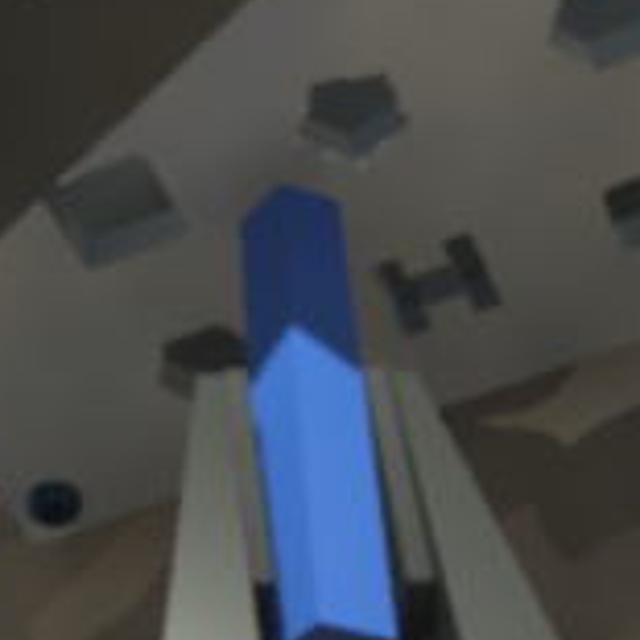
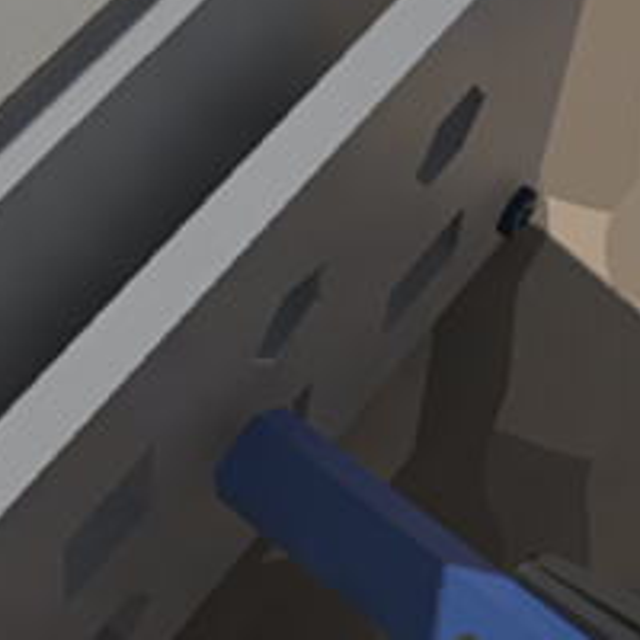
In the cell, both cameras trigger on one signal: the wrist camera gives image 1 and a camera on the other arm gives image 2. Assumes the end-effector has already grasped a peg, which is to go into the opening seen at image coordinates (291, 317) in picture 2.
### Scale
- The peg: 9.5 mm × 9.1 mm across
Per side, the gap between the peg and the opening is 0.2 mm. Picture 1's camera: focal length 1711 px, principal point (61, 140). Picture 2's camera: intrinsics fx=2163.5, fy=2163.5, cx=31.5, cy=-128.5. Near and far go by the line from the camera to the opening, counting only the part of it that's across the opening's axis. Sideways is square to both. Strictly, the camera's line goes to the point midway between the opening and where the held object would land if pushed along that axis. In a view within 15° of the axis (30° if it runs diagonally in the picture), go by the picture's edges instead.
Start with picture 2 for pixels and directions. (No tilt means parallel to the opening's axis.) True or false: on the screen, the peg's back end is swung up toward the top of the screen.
False

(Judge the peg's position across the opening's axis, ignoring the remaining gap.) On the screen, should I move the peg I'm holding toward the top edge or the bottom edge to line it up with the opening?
top
